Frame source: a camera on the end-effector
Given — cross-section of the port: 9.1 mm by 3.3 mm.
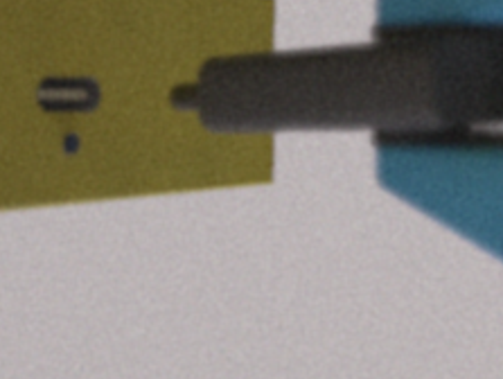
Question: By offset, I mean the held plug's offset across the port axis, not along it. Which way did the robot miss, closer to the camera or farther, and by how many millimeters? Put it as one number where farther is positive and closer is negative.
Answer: +3 mm
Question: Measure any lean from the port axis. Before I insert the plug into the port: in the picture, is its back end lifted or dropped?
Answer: Lifted
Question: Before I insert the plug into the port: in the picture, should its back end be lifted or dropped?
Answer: Dropped
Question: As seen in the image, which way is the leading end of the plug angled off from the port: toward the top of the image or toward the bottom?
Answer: bottom
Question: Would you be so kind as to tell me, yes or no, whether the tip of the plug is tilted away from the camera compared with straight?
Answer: Yes
